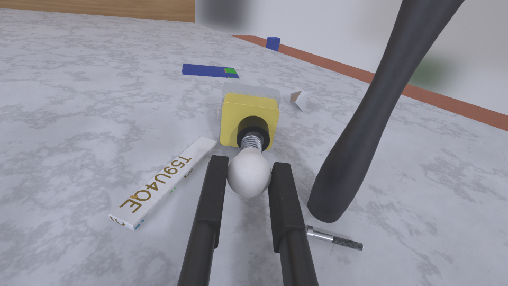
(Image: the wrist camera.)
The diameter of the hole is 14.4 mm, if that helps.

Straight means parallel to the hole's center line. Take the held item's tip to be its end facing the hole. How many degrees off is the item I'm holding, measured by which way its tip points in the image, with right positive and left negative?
3°
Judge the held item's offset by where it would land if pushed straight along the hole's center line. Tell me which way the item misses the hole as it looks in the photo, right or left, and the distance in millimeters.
Left, 1 millimeter
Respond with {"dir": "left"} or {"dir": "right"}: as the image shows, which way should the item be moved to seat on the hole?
{"dir": "right"}
